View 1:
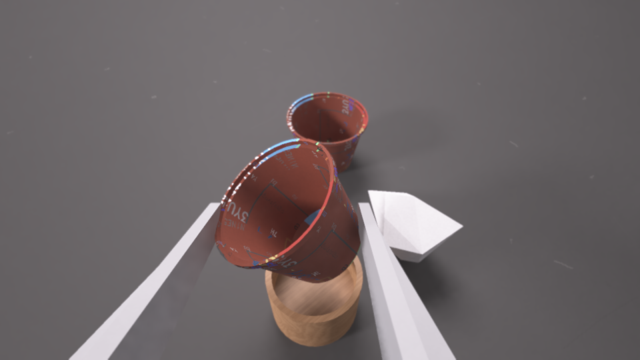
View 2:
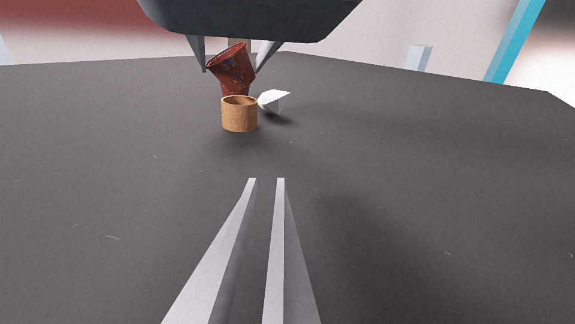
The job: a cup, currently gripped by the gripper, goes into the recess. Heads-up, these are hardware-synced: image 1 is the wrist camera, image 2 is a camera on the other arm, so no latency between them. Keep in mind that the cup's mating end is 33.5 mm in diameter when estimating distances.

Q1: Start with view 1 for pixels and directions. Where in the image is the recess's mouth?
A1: (314, 273)

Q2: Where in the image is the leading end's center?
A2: (324, 242)

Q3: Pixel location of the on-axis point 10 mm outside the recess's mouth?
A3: (313, 261)

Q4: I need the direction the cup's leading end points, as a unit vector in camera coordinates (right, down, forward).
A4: [0.52, 0.55, 0.65]

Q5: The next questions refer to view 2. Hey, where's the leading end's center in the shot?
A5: (242, 83)

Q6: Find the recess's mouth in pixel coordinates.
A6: (239, 100)

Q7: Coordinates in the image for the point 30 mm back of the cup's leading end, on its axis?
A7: (227, 58)

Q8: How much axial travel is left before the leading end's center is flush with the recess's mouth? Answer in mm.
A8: 16.9 mm

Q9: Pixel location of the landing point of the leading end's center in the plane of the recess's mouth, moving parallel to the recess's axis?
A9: (242, 98)

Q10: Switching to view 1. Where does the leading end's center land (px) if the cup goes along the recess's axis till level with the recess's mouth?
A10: (323, 262)

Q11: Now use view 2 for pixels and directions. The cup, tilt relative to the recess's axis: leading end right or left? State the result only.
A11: right

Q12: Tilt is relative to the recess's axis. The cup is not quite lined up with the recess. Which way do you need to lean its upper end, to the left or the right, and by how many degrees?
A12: To the right, 31°

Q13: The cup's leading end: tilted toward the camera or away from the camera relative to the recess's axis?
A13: away

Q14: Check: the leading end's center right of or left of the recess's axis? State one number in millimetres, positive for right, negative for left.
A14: +3.4

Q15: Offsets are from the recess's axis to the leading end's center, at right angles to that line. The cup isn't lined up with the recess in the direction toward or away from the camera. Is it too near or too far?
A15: Too far
